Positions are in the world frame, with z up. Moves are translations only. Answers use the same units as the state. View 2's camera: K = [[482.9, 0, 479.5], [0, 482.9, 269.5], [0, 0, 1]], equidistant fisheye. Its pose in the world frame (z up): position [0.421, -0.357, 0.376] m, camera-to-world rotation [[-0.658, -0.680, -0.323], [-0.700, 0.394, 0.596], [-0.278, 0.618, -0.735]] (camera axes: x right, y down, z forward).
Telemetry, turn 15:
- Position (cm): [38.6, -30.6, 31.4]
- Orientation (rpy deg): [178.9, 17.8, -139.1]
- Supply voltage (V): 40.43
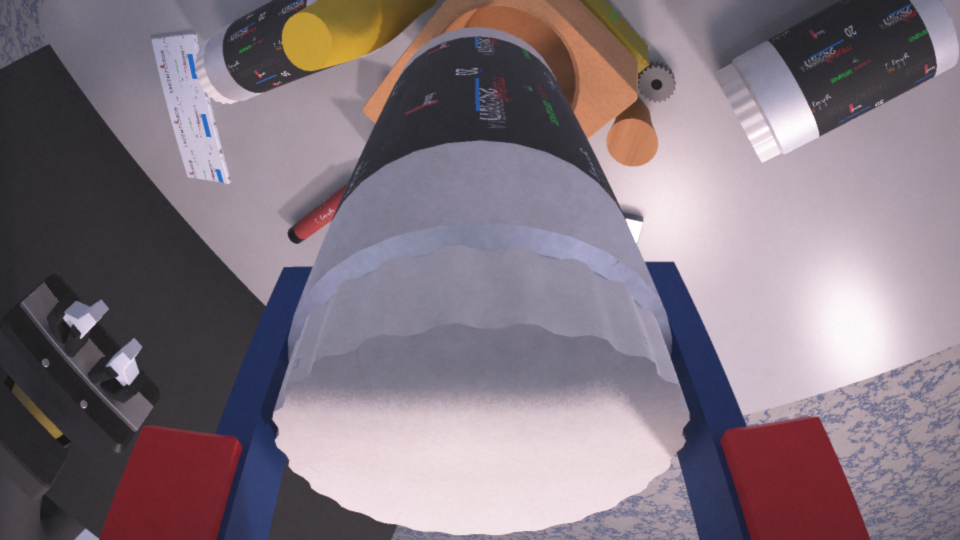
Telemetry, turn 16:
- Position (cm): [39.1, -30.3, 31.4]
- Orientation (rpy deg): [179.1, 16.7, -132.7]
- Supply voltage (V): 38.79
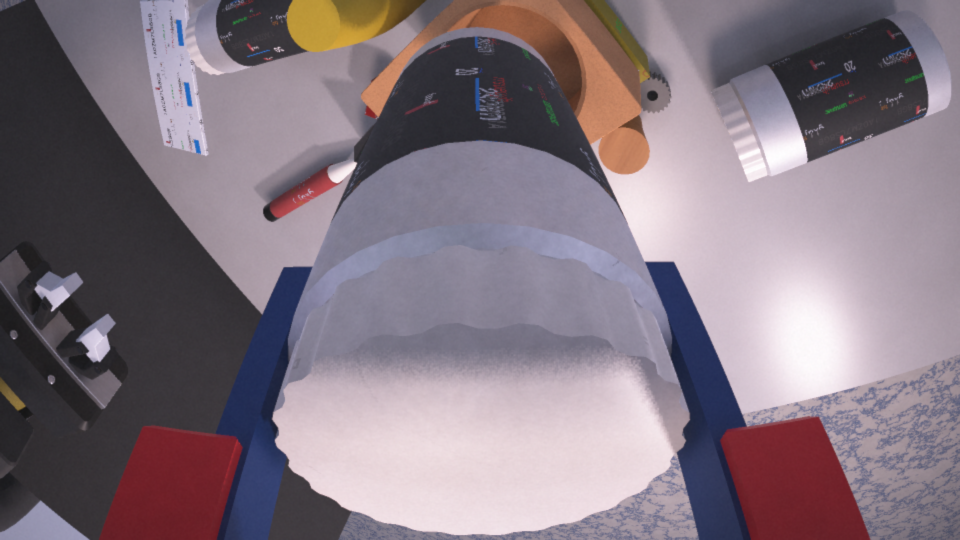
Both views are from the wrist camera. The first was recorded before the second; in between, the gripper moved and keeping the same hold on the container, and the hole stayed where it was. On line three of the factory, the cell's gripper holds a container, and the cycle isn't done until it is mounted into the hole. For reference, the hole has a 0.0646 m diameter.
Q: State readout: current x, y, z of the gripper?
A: [39.1, -30.3, 31.4]
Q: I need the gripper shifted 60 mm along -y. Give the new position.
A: [39.1, -36.3, 31.4]
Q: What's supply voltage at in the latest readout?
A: 38.79 V
